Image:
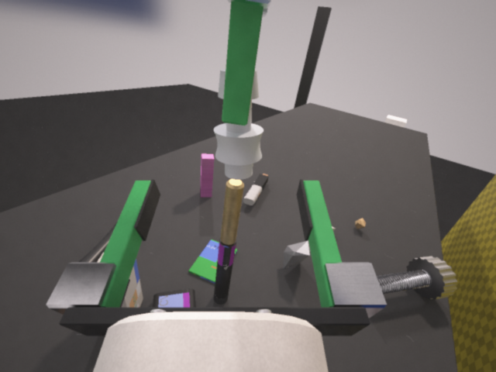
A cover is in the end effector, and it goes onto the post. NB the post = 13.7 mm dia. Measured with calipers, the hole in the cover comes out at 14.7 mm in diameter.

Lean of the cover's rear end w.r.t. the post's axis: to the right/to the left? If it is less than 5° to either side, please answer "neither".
Left
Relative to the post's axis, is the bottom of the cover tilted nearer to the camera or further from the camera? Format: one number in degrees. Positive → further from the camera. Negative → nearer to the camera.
-1
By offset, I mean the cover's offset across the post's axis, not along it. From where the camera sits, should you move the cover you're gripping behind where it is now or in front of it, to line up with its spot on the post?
Behind
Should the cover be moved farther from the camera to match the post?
Yes
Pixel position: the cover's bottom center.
(238, 173)
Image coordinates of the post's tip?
(235, 182)
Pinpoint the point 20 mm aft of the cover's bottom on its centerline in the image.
(238, 146)
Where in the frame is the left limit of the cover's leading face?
(225, 172)
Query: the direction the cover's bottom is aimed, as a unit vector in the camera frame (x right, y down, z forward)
[-0.02, 0.85, 0.52]
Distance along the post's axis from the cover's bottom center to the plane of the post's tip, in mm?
11 mm
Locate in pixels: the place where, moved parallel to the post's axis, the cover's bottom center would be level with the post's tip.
(237, 186)
